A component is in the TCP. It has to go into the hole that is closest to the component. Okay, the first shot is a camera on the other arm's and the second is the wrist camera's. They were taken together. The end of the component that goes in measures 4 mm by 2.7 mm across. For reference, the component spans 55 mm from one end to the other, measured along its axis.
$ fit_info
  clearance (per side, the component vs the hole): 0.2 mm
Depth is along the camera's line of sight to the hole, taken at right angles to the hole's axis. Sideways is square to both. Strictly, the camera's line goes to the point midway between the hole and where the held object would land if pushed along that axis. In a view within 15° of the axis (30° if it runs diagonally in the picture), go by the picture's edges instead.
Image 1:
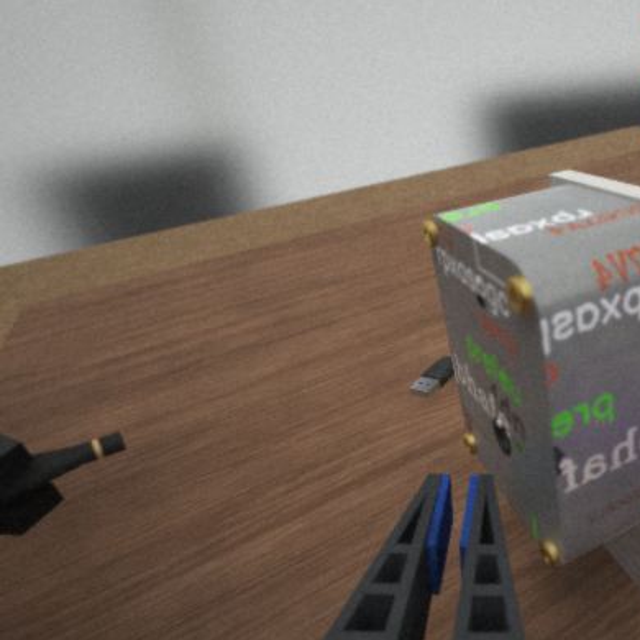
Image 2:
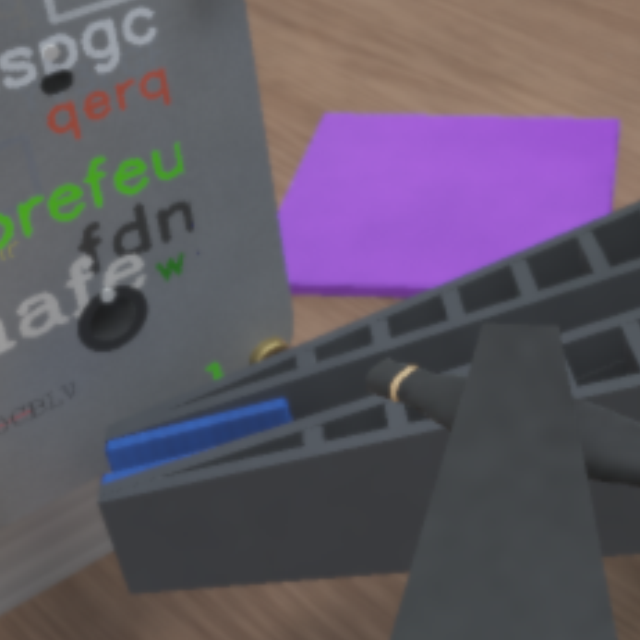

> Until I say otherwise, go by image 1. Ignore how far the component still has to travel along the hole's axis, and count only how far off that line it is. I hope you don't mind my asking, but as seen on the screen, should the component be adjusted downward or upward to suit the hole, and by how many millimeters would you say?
Upward, 4.8 mm
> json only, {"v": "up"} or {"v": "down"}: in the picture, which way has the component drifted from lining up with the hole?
{"v": "down"}
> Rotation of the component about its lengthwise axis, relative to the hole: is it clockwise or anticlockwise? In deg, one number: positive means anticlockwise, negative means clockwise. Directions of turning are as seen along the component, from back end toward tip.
-3.3
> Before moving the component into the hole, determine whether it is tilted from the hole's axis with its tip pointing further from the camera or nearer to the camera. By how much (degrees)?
further, 17.0°
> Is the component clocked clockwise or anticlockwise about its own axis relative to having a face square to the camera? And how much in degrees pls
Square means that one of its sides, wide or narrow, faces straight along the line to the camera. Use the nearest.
Unclear from this view: probably between 58.0° clockwise and 24.0° clockwise. A closer look or another angle would help.
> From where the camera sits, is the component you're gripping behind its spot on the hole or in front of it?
Behind
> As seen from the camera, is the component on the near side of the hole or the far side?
far
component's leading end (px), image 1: (122, 440)
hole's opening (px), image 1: (481, 300)
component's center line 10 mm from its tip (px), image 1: (49, 465)
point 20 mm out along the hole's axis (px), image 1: (393, 328)
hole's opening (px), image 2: (57, 82)
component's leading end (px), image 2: (378, 376)
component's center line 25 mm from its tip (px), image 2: (594, 443)
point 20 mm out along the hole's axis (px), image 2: (130, 139)
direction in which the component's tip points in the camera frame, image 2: [-0.85, -0.14, 0.51]
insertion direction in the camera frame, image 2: [-0.69, -0.35, 0.63]
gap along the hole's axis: 70.0 mm
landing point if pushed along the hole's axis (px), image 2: (64, 119)
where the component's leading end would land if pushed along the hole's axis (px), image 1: (484, 322)
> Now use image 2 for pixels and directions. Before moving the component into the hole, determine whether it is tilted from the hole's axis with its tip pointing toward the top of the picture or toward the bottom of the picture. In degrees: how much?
down, 16.8°
